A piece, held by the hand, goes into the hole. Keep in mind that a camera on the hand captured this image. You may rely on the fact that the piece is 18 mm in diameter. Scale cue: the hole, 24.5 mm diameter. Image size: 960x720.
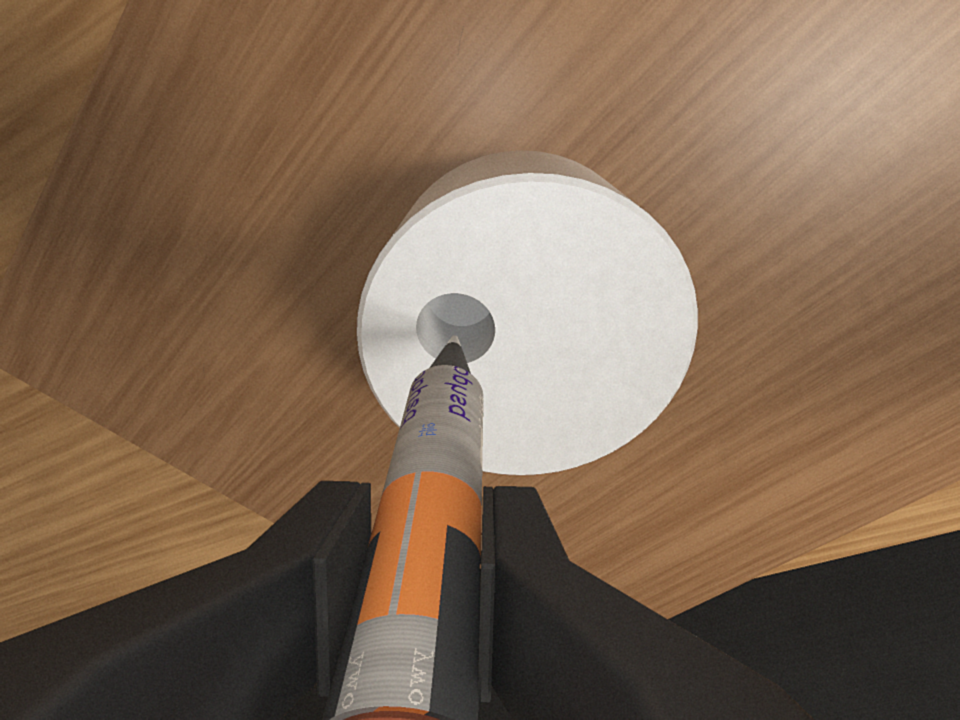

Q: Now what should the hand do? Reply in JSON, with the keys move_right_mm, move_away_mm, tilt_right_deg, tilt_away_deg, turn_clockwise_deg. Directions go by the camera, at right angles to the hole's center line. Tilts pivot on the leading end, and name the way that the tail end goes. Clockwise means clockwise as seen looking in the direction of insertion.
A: {"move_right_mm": 0.0, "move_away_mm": -0.3, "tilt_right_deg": 0, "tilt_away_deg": 0, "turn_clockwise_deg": 0}
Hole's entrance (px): (455, 330)
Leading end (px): (454, 337)
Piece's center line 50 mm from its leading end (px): (439, 449)
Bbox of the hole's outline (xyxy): [416, 293, 495, 364]
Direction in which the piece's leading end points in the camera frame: [0.02, -0.50, 0.86]
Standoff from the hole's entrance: 5 mm
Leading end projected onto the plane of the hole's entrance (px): (455, 331)
